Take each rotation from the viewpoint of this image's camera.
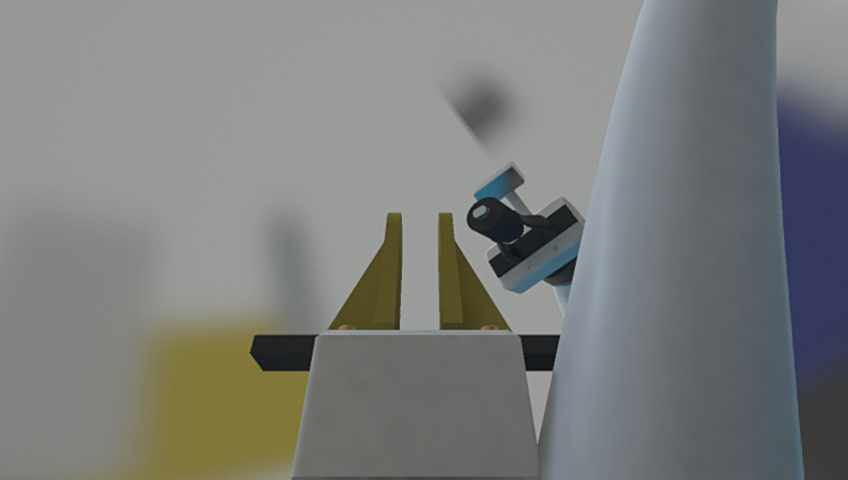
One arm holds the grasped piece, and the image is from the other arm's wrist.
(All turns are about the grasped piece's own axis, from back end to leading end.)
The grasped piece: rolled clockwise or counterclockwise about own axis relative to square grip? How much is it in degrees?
clockwise, 10°
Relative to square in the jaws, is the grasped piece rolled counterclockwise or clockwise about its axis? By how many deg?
clockwise, 10°
